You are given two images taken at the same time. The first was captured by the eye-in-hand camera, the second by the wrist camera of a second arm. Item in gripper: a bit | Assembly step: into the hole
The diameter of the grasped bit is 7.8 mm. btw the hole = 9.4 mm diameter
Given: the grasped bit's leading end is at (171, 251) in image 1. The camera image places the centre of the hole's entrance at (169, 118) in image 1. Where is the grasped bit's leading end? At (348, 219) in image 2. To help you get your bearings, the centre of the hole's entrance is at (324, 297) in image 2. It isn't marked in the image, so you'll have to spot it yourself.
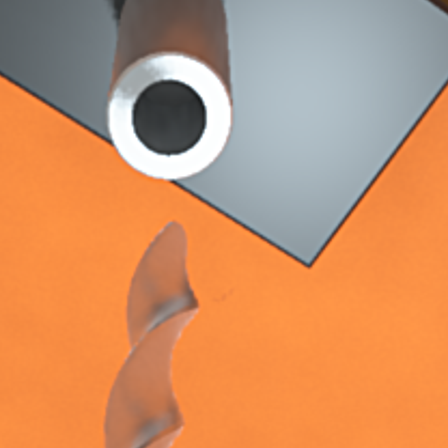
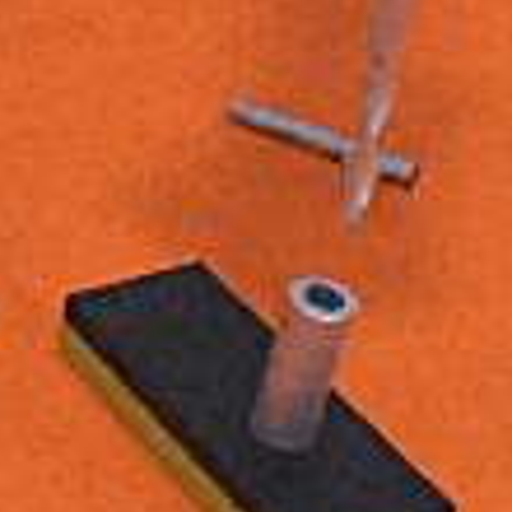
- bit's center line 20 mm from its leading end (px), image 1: (154, 360)
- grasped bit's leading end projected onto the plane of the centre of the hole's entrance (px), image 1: (174, 170)
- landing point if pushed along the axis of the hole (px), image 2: (318, 313)

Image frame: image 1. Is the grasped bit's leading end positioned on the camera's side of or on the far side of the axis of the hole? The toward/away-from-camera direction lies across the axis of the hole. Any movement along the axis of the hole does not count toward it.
far side

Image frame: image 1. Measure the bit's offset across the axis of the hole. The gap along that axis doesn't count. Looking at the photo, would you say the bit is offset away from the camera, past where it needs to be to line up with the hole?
Yes

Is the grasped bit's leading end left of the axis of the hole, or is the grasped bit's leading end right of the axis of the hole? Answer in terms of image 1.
right

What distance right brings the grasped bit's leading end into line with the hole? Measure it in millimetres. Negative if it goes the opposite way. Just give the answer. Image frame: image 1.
-1
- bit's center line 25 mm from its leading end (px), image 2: (368, 121)
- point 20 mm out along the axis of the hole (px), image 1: (166, 179)
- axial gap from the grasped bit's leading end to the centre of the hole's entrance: 25 mm

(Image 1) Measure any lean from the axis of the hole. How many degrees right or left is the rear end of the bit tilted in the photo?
4° left.

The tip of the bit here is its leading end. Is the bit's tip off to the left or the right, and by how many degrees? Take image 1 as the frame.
The right, 4°
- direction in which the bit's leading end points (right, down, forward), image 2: [-0.14, 0.65, 0.74]
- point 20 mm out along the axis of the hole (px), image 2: (348, 222)

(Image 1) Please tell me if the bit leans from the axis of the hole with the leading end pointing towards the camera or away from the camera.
towards

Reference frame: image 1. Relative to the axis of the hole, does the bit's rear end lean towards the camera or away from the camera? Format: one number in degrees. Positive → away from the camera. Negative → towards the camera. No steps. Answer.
9
